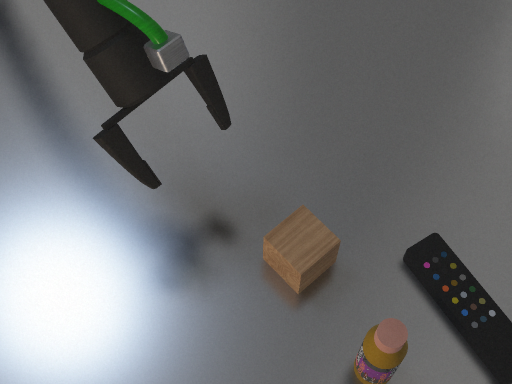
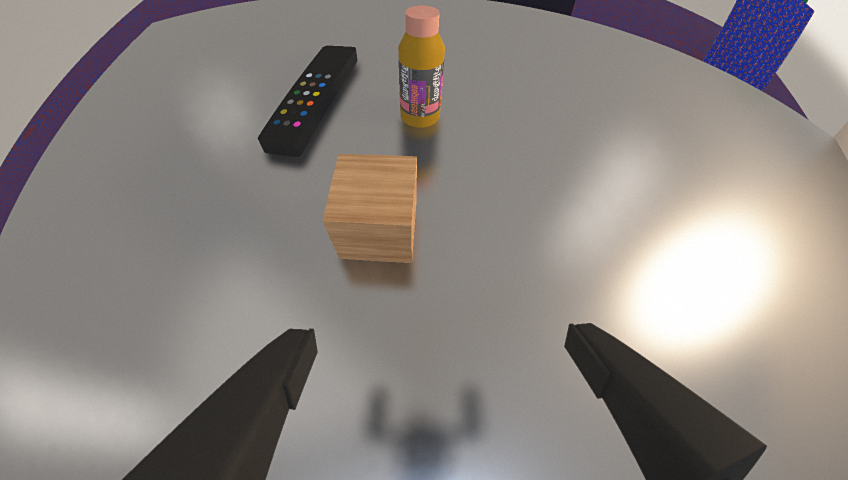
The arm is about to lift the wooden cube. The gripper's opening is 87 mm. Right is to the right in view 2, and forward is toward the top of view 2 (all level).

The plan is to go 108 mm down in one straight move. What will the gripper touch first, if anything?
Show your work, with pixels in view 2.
Path of the gripper's tip: [444, 341] to [431, 374]
Height above the table: 134 mm to 26 mm
Nothing is in the way.
Answer: Nothing
